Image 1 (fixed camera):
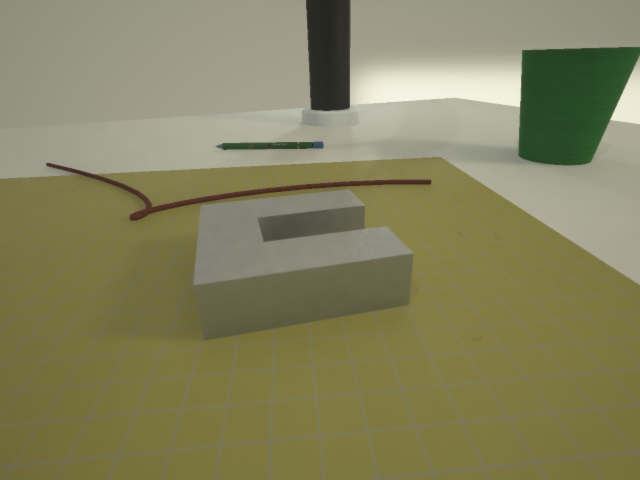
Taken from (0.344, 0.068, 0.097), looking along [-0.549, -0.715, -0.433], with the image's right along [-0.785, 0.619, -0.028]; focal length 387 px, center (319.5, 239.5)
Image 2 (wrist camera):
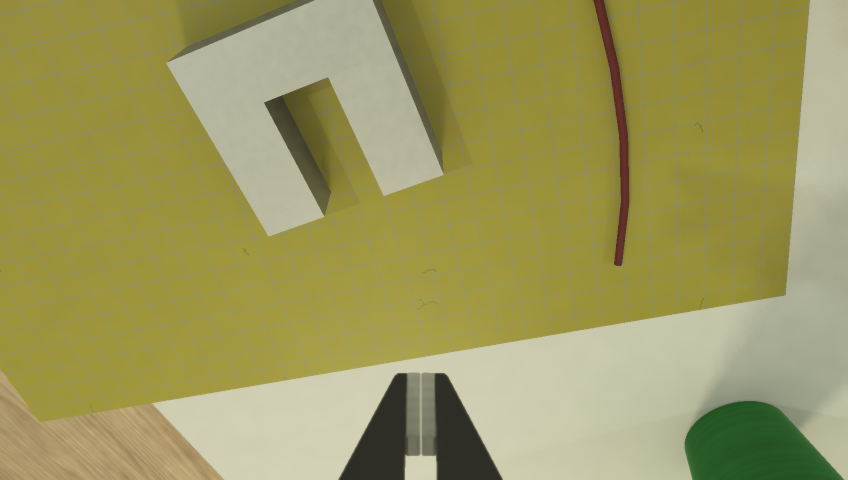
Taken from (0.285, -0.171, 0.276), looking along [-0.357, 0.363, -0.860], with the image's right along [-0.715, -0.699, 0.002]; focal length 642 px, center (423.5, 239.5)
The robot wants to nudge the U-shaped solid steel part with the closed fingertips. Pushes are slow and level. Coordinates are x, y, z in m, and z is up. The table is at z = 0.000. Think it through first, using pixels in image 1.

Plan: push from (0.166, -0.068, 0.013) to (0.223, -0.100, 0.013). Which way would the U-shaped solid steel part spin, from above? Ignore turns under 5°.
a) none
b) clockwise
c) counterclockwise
Center of mass: (283, 249)
Path: (415, 207) to (308, 216)
Looking along the push, its line passes 0.039 m right of the center of mass.
Pushing on the right turns it counterclockwise.
Answer: c
